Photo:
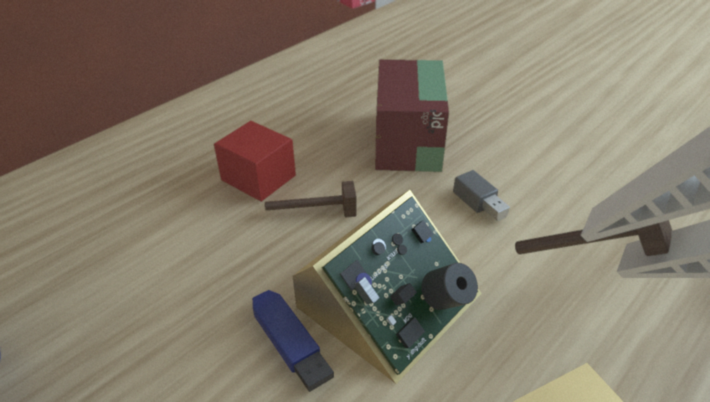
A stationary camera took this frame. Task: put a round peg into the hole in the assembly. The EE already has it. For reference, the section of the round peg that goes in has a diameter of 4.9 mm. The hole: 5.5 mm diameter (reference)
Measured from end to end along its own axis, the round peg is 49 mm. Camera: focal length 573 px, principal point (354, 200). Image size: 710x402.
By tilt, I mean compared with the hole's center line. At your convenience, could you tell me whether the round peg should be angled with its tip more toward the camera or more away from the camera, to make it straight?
Away

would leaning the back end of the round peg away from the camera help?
no

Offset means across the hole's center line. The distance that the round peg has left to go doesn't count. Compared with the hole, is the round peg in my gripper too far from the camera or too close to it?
It's too close to the camera.

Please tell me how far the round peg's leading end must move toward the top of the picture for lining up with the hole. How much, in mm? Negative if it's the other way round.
-6.8

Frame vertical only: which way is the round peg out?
Toward the top

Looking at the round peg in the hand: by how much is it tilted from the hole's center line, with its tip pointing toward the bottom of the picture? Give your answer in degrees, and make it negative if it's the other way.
-7

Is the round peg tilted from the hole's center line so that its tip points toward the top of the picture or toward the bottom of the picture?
Up

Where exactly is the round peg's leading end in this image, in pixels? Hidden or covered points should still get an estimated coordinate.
(517, 248)

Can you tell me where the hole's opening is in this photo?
(461, 283)

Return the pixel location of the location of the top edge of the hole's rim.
(459, 276)

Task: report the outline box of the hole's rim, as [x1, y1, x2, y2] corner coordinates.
[456, 276, 467, 289]

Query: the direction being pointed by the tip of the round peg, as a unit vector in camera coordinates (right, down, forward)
[-0.75, 0.21, 0.62]

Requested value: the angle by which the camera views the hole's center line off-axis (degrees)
40°

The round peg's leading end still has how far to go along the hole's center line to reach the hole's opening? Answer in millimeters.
40.2 mm

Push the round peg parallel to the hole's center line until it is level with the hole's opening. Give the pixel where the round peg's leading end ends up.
(449, 269)
